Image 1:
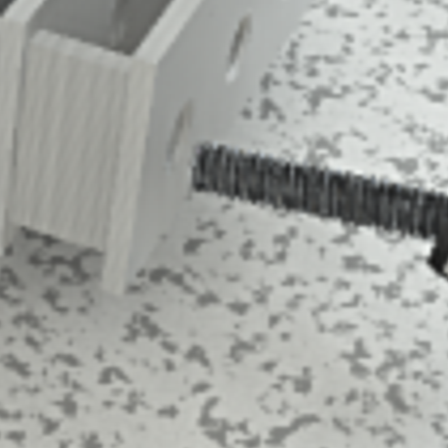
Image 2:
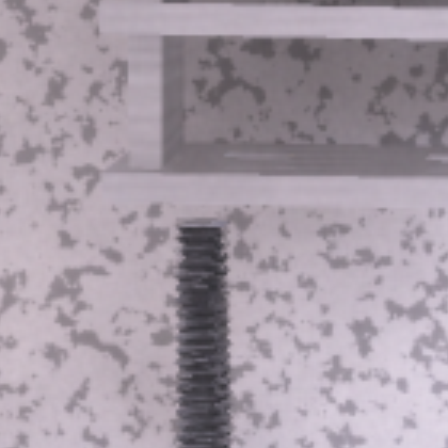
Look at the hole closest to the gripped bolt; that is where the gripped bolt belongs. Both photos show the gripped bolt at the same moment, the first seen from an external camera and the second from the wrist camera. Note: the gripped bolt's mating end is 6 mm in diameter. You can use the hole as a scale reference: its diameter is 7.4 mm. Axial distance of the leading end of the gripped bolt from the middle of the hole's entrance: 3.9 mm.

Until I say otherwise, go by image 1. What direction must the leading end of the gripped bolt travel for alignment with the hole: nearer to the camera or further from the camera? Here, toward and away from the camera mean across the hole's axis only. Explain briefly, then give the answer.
Image 1: tip at (196, 164), hole at (179, 136)
Image 2: tip at (201, 219), hole at (260, 181)
Let g be the gap along the axis, d the offset away from image 1's camera, and s the offset downward in image 1
s ≈ 2.4 mm
In image 1 it looks 2.6 mm out along the axis: 0.98 g + 0.21 d = 2.6
In image 2 it looks -5.9 mm across the axis (right is positive): 0.82 d - 0.57 s = -5.9
Solving: g = 3.8 mm, d = -5.5 mm
Final answer: Further
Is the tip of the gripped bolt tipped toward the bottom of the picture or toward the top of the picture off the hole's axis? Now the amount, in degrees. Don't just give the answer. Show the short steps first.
Tip at (196, 164)
20 mm back along its center line: (374, 203)
If it were straight, that would be at (371, 219)
The difference has a component of 16.7 px toward the top of the picture
At about 9.37 px/mm, that's 16.7 / 9.37 = 1.8 mm
Its tail end leans asin(1.8 / 20) = 5° that way, so its tip points toward the bottom of the picture
Final answer: 5° down
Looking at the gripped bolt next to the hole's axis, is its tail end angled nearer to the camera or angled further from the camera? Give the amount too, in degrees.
2° nearer
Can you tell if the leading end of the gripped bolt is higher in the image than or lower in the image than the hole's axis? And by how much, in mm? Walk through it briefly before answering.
Tip at (196, 164), hole at (179, 136)
Gap along the axis ≈ 3.9 mm
Pushed straight in, it lands at (162, 154)
Its miss has a component of 21.9 px toward the bottom of the picture
Scale that way ≈ 9.09 px/mm
Offset = 21.9 / 9.09 = 2.4 mm
Final answer: 2.4 mm lower
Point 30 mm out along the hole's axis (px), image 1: (438, 217)
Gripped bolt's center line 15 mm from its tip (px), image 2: (203, 365)
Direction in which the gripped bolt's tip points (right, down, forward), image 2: [0.00, -0.99, -0.10]
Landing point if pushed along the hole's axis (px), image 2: (201, 181)
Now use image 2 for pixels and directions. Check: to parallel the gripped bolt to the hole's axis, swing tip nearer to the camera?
Yes
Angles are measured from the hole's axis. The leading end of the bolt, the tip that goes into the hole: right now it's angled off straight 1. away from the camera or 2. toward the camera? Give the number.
1
